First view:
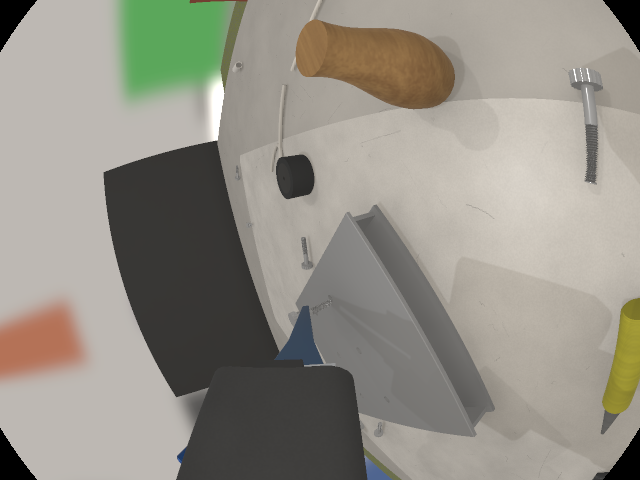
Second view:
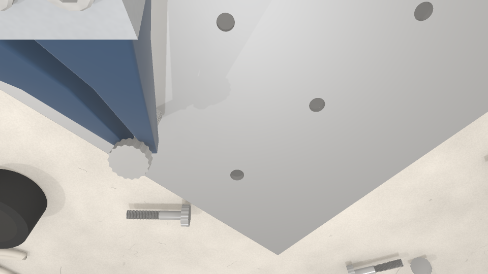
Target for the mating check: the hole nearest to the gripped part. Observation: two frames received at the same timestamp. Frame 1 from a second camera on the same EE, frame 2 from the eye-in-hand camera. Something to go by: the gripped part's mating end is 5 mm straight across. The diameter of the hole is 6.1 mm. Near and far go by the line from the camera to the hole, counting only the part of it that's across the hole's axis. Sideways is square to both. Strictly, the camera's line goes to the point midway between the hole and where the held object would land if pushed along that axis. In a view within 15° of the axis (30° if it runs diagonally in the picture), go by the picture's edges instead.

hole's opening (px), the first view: (330, 298)
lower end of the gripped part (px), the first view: (330, 302)
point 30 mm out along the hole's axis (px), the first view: (295, 313)
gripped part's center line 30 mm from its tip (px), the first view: (296, 318)
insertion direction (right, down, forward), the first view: [0.85, -0.28, 0.44]
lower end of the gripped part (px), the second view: (156, 114)
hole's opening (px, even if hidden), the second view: (147, 113)
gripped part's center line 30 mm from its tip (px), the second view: (132, 155)
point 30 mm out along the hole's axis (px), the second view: (125, 161)
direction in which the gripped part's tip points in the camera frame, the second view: [0.00, -0.47, 0.88]
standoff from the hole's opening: 0.7 mm
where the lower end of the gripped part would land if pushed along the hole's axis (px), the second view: (156, 113)
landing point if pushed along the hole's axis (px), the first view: (330, 301)
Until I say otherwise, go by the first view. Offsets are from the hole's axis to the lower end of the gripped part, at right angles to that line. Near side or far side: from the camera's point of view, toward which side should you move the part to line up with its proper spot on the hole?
Near side
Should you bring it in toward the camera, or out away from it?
In toward the camera
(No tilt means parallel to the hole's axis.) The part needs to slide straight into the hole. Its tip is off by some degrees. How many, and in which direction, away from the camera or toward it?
4 degrees, away from the camera.
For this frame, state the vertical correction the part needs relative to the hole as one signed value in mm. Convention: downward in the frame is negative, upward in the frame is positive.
+2.6 mm
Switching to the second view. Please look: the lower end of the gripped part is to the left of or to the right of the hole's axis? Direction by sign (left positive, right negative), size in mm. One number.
-2.9
